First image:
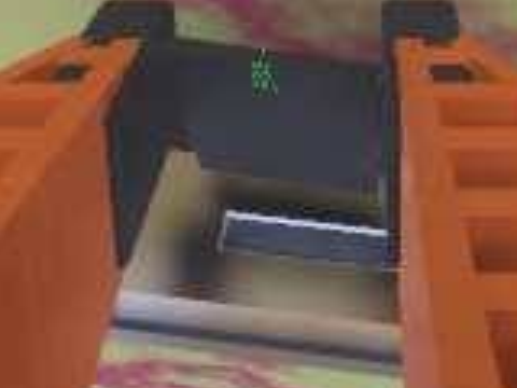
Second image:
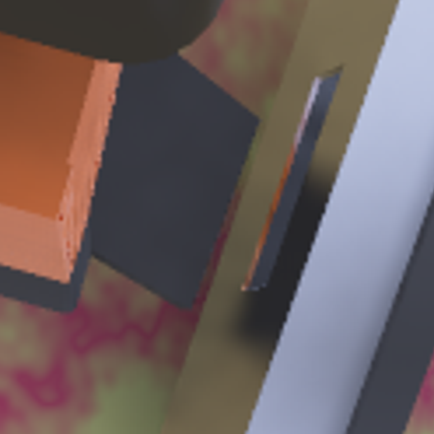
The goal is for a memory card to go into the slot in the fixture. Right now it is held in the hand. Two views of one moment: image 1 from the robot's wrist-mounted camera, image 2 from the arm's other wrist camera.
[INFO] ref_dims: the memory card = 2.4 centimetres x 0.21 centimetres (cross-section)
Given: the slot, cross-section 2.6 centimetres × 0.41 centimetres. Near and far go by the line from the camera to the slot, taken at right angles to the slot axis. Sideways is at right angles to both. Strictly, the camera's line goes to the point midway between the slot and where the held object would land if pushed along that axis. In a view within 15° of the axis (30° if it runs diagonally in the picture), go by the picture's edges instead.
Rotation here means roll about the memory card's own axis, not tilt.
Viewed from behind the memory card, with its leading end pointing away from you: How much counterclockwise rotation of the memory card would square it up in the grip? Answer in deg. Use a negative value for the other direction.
9

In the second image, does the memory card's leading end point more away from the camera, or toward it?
away

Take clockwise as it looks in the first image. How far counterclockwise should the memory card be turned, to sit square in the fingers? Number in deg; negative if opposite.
9

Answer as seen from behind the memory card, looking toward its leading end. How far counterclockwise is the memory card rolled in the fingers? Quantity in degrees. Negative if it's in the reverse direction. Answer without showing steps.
-9
